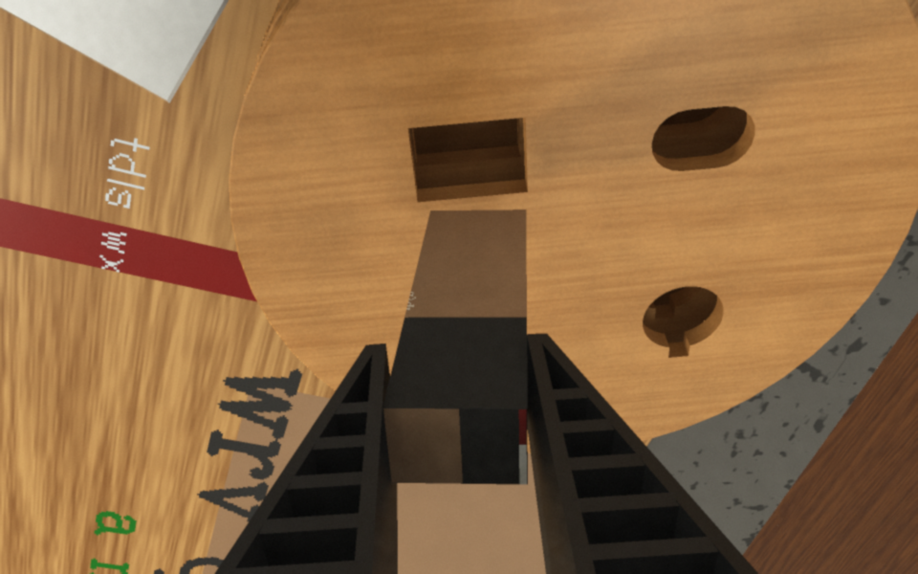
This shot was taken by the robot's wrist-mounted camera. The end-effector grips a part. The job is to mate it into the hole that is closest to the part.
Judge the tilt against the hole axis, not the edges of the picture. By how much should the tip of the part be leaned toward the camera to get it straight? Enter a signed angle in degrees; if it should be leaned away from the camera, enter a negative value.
11°
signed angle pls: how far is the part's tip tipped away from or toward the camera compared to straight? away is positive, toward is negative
+11°
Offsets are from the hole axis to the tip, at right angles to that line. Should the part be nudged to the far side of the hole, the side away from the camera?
No
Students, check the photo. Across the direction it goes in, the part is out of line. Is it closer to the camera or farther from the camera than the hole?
Farther
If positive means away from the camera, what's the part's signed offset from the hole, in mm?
+8.7 mm
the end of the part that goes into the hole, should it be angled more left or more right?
left
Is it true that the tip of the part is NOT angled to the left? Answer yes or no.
yes
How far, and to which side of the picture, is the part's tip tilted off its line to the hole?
5° to the right
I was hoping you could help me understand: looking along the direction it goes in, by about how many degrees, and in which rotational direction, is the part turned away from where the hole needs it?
2° clockwise
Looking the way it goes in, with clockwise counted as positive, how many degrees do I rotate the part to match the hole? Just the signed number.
-2
